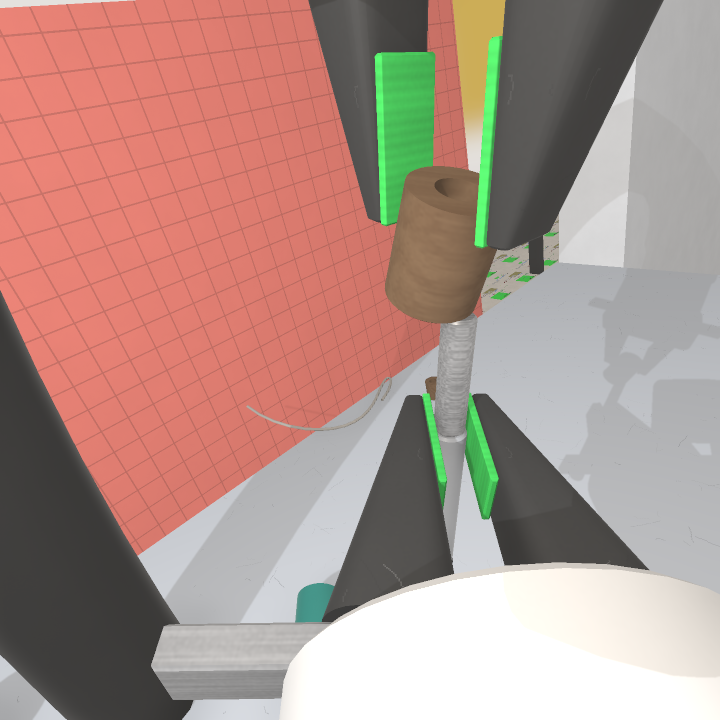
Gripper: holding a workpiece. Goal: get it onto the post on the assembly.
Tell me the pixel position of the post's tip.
(459, 314)
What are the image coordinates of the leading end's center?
(430, 294)
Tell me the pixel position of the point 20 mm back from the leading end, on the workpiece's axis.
(457, 196)
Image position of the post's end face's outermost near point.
(459, 321)
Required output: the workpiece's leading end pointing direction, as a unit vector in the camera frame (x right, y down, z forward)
[-0.12, 0.70, 0.70]
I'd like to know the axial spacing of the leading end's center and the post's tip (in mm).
3.9 mm
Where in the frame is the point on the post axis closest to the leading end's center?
(461, 296)
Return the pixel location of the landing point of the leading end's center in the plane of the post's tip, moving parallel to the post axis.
(429, 312)
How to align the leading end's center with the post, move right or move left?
Right
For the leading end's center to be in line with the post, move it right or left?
Right
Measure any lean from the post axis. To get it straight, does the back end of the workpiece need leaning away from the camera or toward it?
Away from the camera
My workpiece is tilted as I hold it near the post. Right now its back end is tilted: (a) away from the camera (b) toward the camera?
b
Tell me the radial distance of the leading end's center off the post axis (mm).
6.0 mm
